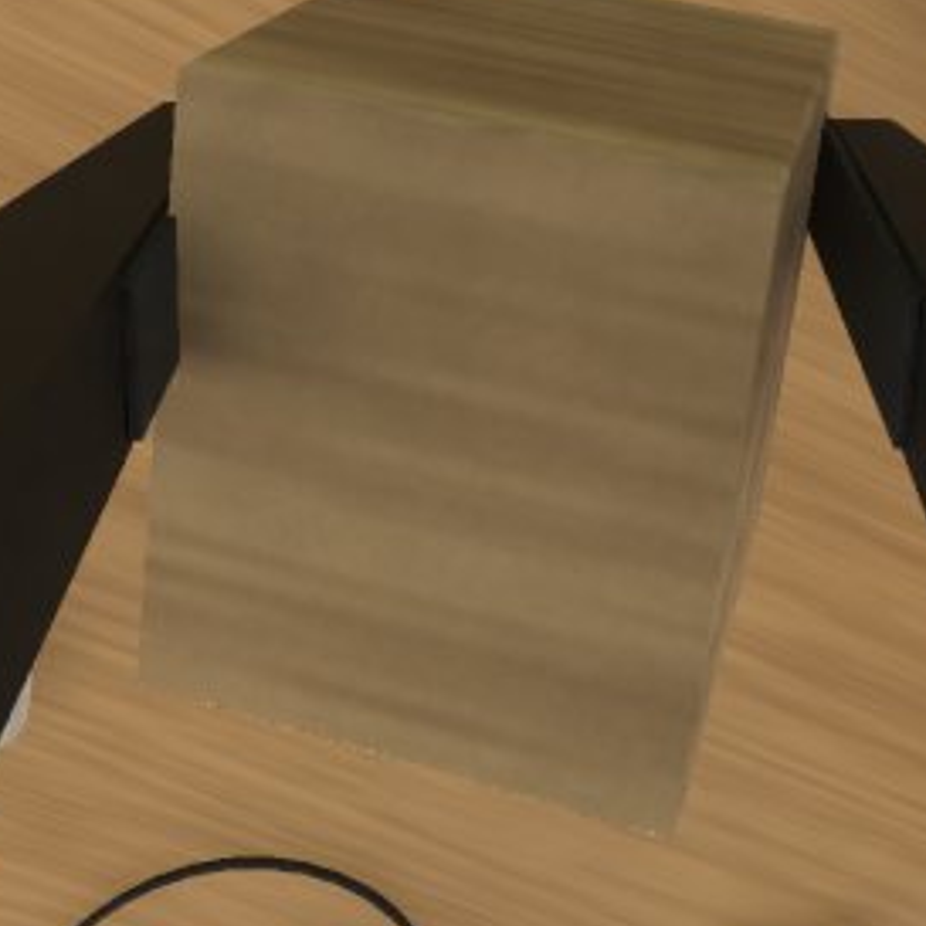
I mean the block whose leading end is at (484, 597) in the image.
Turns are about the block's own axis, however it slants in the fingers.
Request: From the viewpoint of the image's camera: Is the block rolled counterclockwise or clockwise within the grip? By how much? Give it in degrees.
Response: 15.8 degrees clockwise
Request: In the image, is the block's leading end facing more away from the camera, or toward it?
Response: away
